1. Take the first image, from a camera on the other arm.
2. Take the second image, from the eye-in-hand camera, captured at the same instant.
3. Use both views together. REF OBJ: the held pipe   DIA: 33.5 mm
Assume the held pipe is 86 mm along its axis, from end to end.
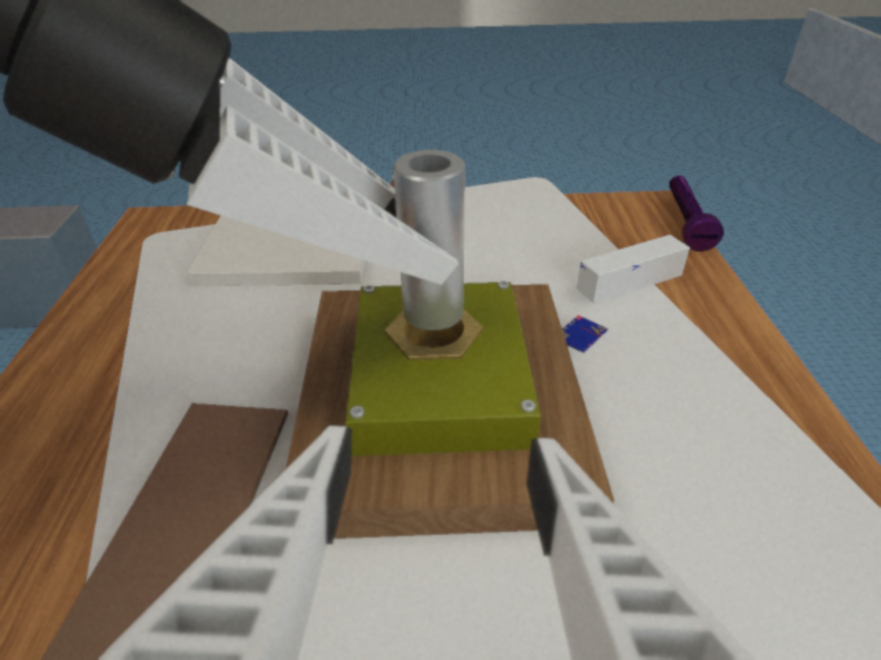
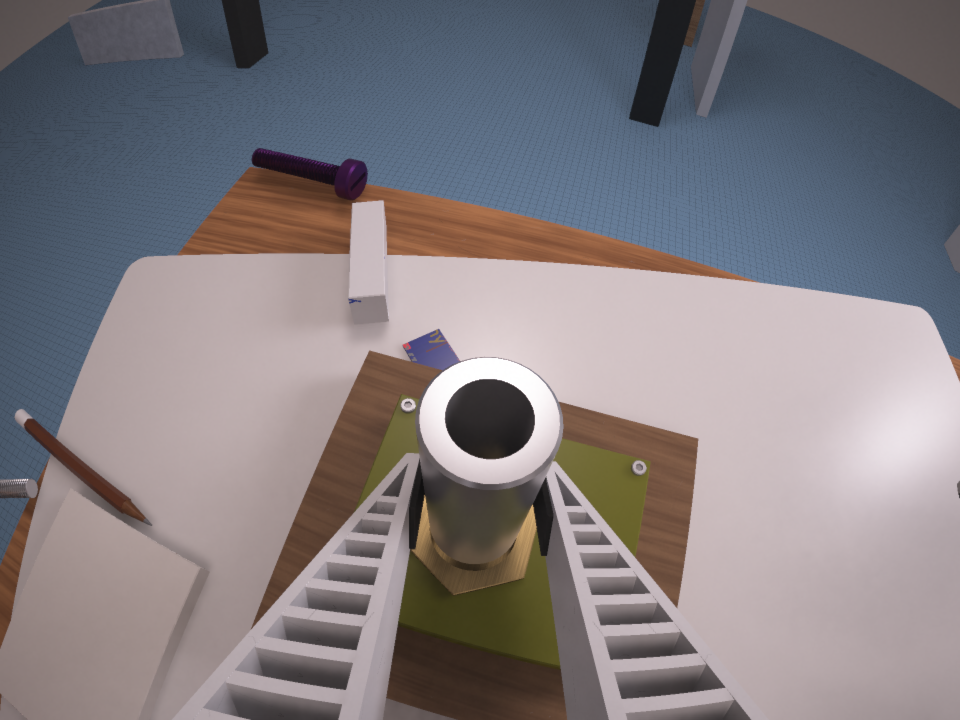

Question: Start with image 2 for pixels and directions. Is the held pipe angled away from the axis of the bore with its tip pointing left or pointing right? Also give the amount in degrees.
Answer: 0°

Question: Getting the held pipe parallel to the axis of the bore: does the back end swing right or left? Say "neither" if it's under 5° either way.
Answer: neither
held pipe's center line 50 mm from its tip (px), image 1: [431, 231]
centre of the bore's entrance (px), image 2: [473, 528]
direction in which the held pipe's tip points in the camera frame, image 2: [-0.05, 0.53, 0.85]
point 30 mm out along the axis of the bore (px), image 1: [432, 284]
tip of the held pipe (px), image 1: [433, 311]
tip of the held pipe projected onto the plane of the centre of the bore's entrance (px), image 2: [473, 528]
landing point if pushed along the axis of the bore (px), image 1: [433, 327]
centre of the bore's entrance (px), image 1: [433, 327]
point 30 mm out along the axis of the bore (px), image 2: [477, 506]
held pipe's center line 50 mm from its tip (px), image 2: [481, 473]
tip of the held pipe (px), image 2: [474, 520]

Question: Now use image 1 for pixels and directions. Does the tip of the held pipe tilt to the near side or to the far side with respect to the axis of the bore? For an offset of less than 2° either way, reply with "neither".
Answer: neither

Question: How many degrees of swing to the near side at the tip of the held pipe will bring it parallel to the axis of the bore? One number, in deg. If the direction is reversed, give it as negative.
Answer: 0

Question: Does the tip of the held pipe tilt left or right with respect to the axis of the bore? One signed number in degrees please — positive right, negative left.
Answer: 0
